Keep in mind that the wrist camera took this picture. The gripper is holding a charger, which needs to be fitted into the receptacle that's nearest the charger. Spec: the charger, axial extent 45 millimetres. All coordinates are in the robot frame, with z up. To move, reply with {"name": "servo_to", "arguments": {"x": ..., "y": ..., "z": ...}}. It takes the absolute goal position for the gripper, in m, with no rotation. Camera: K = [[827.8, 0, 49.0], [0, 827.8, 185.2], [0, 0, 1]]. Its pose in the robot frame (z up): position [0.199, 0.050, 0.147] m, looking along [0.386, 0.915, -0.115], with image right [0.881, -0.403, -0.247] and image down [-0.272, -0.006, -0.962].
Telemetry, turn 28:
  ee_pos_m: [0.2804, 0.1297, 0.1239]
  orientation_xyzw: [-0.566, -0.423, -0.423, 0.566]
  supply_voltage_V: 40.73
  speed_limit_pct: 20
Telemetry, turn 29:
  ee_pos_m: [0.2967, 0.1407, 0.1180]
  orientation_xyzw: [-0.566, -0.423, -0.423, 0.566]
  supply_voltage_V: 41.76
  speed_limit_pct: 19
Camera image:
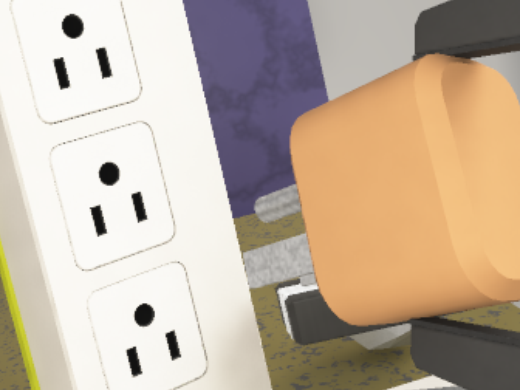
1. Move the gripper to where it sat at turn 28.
{"name": "servo_to", "arguments": {"x": 0.2804, "y": 0.1297, "z": 0.1239}}
